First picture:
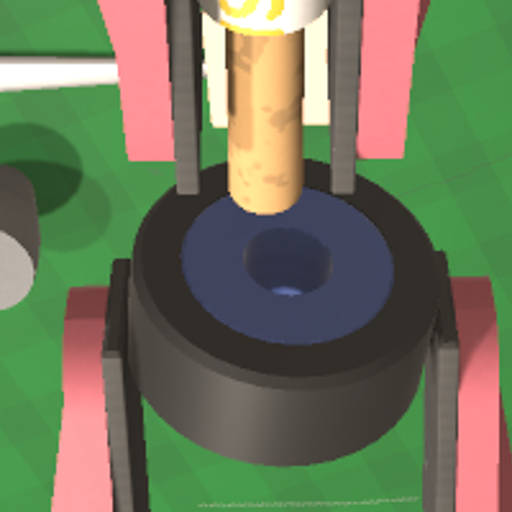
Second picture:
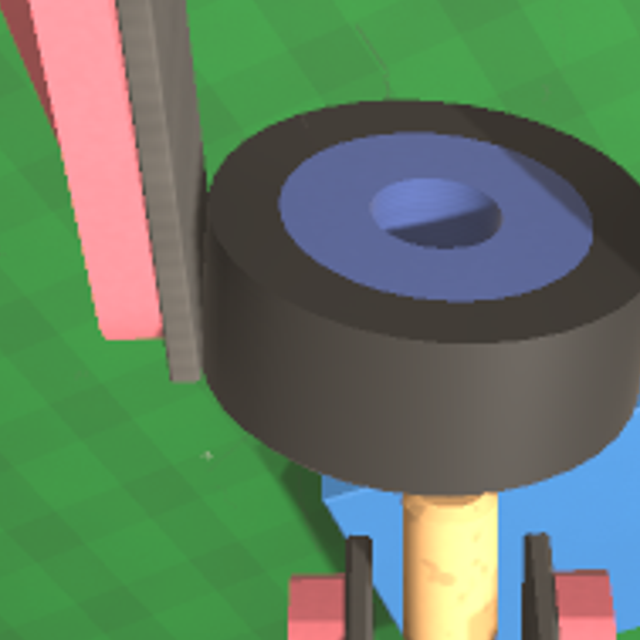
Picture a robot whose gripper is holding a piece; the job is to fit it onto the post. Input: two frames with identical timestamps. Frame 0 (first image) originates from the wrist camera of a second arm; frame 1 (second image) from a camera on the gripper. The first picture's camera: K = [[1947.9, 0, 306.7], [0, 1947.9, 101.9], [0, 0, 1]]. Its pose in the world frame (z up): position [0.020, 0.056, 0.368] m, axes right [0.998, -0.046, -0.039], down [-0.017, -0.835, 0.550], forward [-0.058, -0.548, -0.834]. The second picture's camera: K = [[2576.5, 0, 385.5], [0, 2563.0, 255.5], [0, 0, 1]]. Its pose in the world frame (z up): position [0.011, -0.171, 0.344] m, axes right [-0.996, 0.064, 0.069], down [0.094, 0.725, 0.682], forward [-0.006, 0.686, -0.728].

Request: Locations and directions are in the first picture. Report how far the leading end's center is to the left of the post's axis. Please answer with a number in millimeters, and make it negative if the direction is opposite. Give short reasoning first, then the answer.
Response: Leading end at (288, 260), post at (265, 191)
Gap along the axis ≈ 9.4 mm
Pushed straight on, it lands at (288, 192)
Its miss has a component of 22.9 px right
Scale that way ≈ 11.56 px/mm
Offset = 22.9 / 11.56 = 2.0 mm
Answer: -2.0
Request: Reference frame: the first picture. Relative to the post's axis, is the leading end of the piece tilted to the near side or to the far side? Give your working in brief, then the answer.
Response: Leading end at (288, 260)
10 mm back along its center line: (277, 331)
If it were straight, that would be at (287, 327)
The difference has a component of 4.7 px to the near side
At about 8.63 px/mm, that's 4.7 / 8.63 = 0.5 mm
Its rear end leans asin(0.5 / 10) = 3° that way, so its leading end points to the far side
Answer: Far side
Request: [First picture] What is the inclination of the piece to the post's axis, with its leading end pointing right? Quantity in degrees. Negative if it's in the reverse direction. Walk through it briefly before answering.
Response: Leading end at (288, 260)
10 mm back along its center line: (277, 331)
If it were straight, that would be at (287, 327)
The difference has a component of 10.5 px left
At about 10.68 px/mm, that's 10.5 / 10.68 = 1.0 mm
Its rear end leans asin(1.0 / 10) = 6° that way, so its leading end points right
Answer: 6
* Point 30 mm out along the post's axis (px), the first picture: (267, 392)
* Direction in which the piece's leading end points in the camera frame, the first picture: [0.11, -0.72, -0.68]
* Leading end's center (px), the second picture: (419, 367)
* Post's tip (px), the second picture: (450, 486)
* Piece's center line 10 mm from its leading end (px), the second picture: (434, 236)
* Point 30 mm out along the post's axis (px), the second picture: (449, 76)
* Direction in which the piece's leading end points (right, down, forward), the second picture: [-0.09, 0.84, 0.54]
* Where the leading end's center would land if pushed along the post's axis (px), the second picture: (420, 487)
